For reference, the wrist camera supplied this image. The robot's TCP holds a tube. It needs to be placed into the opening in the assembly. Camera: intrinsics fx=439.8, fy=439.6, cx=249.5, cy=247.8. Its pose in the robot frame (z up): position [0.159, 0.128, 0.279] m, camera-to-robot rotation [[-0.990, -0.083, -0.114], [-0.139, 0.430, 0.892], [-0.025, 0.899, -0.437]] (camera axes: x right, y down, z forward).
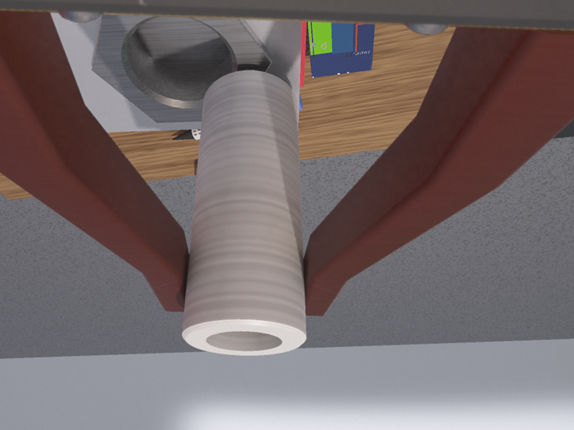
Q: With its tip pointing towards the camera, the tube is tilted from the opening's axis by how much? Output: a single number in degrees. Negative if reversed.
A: -1

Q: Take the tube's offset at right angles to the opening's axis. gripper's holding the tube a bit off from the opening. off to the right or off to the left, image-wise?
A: to the right

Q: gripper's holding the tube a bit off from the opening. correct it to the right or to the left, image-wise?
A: to the left

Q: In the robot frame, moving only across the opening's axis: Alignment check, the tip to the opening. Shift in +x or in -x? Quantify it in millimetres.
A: 26.8 mm +x

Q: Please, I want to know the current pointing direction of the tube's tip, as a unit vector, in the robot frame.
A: [0.00, 0.02, -1.00]

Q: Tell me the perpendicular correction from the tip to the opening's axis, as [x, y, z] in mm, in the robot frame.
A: [26.8, -12.0, 0.0]

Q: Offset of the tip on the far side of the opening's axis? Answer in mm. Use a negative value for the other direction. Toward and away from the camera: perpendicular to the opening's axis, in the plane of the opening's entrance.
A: 12.3

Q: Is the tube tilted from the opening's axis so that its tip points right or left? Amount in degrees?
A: 0°

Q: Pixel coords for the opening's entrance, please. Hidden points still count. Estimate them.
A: [180, 67]

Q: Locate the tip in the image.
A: [250, 108]

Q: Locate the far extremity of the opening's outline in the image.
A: [180, 104]

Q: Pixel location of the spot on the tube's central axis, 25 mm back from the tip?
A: [248, 160]

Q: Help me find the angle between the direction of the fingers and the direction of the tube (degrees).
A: 92

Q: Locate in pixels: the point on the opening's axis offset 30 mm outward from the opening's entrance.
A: [171, 133]

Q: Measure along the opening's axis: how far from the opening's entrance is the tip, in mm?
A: 3.8 mm

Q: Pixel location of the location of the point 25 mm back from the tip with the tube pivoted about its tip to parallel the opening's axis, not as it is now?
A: [248, 161]

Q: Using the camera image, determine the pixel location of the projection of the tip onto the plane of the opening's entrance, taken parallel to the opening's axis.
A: [250, 100]
